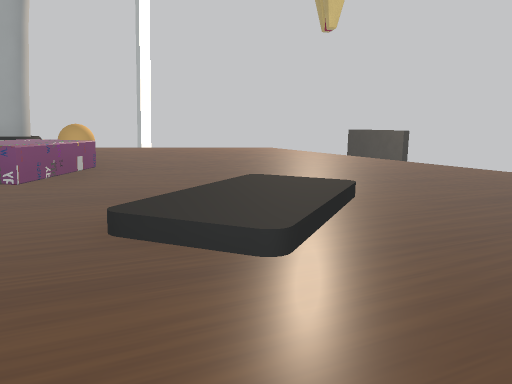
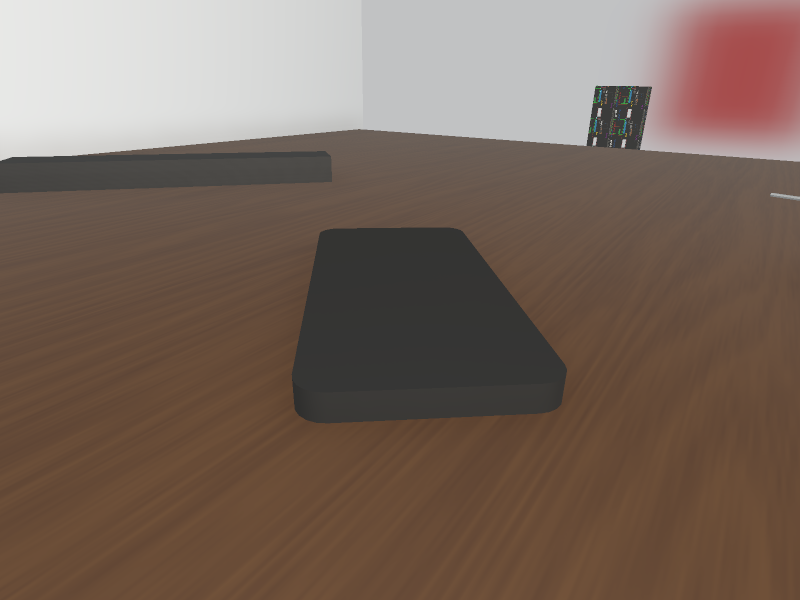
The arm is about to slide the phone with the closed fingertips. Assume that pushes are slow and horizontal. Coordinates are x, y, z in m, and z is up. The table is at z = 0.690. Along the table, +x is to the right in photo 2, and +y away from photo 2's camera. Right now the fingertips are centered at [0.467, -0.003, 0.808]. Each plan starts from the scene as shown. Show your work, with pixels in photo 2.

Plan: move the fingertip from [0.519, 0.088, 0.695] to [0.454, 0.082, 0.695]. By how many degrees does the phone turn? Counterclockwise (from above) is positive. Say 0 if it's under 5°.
Center of mass: [405, 290]
Path: [661, 377] to [428, 386]
Looking along the push, its line passes 0.068 m left of the center of mass.
Pushing on the left turns it clockwise.
Answer: -23

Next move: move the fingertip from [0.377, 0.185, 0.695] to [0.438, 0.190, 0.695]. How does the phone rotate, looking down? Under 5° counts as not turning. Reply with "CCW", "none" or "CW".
Center of mass: [405, 290]
Path: [246, 259] to [380, 256]
Looking along the push, its line passes 0.041 m left of the center of mass.
Pushing on the left turns it clockwise.
Answer: CW
